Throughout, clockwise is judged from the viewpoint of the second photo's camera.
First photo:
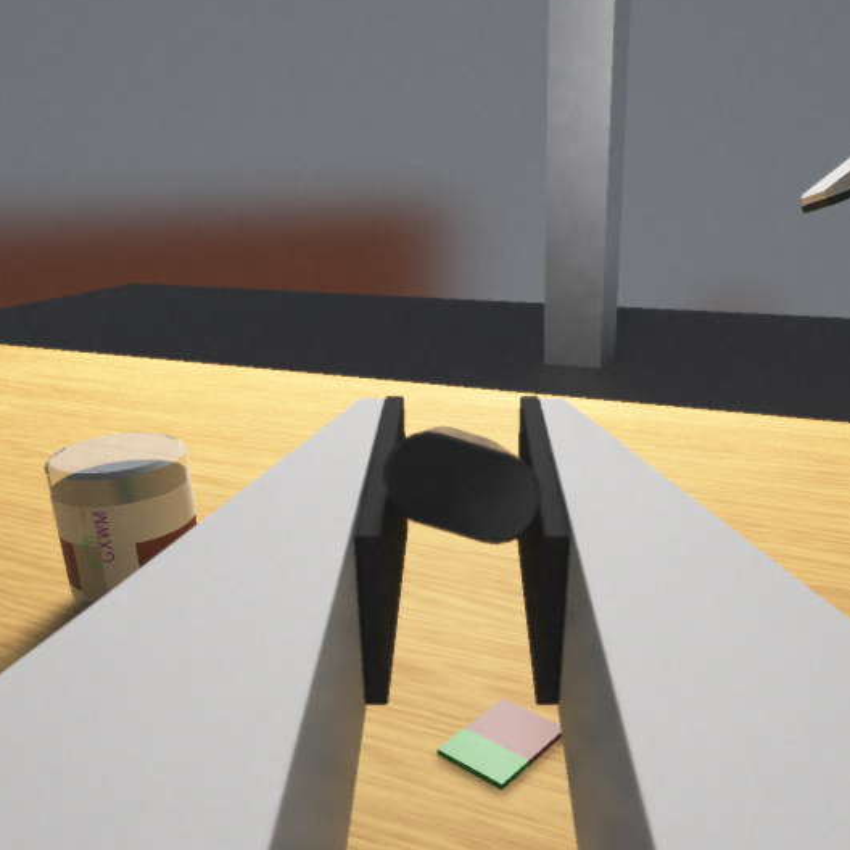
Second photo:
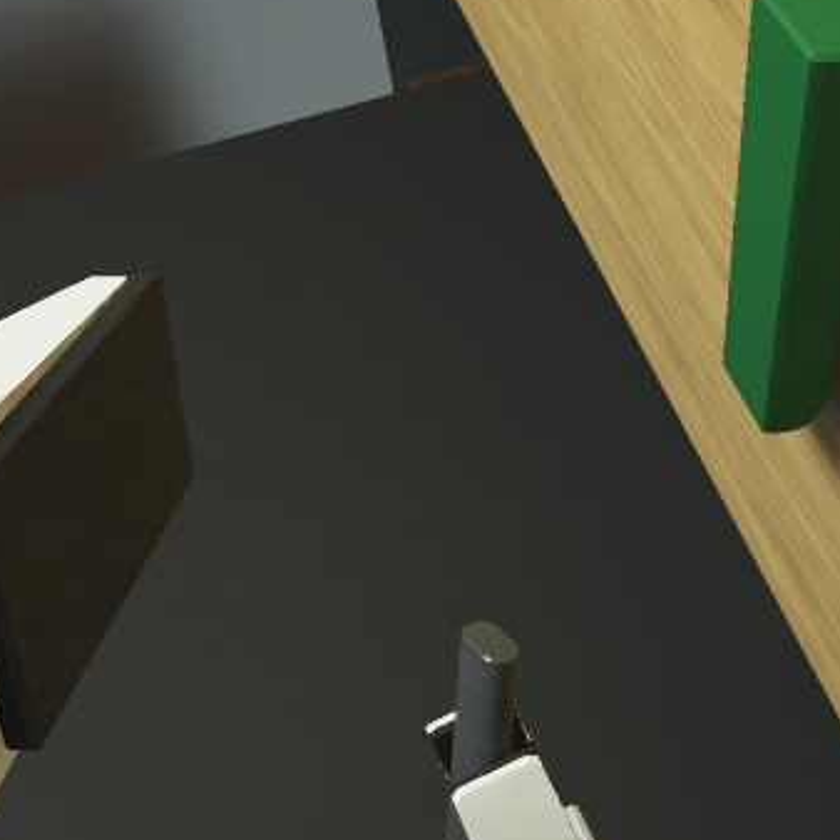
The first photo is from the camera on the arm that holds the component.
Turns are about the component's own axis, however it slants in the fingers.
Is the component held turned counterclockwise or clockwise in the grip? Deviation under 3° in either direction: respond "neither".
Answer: counterclockwise
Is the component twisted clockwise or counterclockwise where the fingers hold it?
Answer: counterclockwise
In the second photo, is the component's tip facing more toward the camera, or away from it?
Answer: toward
